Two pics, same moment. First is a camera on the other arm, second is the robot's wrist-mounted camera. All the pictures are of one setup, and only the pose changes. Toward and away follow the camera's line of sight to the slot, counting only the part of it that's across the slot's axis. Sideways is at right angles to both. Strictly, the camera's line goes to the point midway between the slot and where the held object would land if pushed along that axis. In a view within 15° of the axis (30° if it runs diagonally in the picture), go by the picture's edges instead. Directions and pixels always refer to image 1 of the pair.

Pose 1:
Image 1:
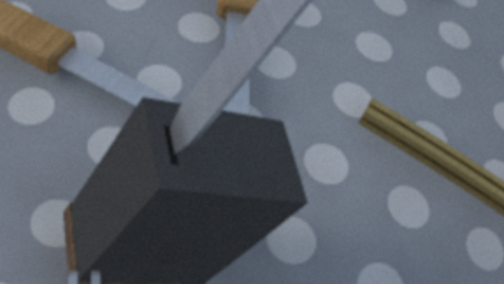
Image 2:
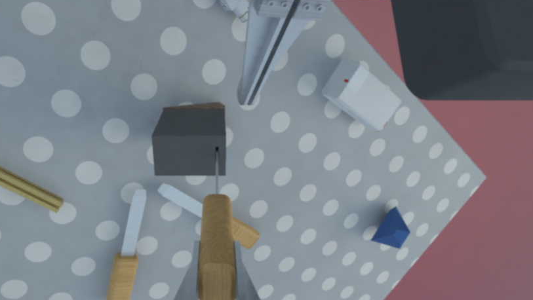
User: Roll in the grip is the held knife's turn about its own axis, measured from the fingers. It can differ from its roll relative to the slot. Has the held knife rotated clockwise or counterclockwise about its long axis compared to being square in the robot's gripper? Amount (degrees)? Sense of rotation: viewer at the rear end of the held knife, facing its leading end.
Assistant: 0.0 degrees

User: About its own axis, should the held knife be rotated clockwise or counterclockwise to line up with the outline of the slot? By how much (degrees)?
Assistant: 0.0 degrees

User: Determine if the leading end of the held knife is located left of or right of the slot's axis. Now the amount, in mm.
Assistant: 0.0 mm

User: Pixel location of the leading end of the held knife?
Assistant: (173, 141)

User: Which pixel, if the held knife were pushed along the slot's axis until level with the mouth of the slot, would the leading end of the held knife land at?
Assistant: (171, 144)

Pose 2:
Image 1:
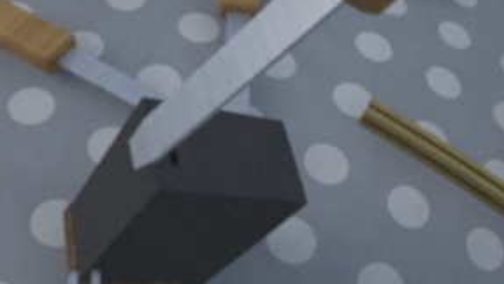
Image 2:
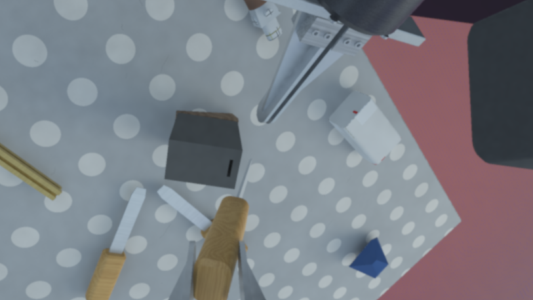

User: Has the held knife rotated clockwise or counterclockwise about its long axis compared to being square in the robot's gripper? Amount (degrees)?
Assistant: Clockwise, 6.9 degrees

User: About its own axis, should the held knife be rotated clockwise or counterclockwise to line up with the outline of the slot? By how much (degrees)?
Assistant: Clockwise, 2.7 degrees

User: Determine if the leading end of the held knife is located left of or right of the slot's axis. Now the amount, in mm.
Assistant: Left, 6.4 mm

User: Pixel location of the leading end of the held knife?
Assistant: (132, 155)

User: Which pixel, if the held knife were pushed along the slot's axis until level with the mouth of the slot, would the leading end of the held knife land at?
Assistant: (130, 158)

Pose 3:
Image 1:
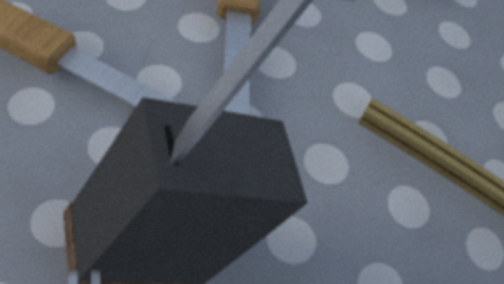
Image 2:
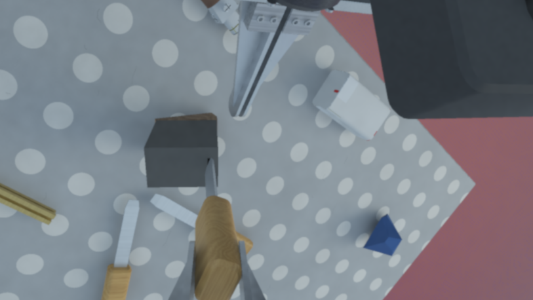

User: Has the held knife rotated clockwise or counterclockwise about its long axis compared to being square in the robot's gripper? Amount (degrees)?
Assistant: Clockwise, 22.0 degrees

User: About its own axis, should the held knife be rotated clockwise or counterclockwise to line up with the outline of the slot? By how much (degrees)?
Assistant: Counterclockwise, 22.0 degrees

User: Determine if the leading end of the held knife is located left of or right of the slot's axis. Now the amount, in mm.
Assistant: Right, 2.0 mm

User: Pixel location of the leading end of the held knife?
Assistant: (173, 153)

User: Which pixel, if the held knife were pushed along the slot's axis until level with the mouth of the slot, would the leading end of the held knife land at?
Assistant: (173, 154)

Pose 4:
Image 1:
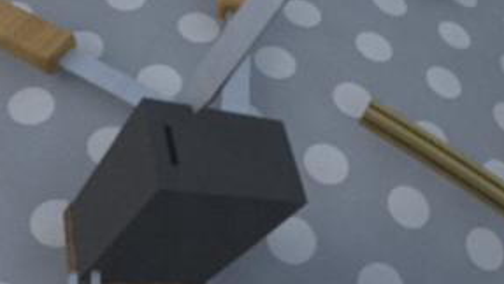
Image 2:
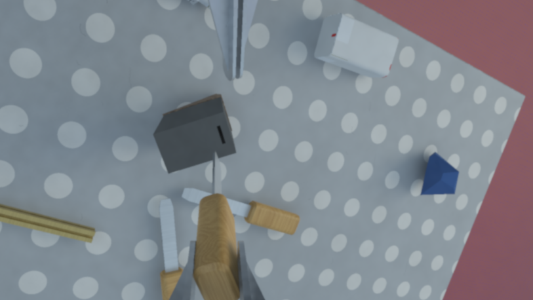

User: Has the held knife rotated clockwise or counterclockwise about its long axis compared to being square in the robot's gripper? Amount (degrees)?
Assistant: Counterclockwise, 19.2 degrees

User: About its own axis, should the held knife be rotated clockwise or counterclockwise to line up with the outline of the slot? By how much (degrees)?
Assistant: Clockwise, 1.6 degrees

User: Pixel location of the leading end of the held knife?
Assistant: (191, 103)

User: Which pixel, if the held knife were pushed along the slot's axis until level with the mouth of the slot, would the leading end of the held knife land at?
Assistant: (185, 111)
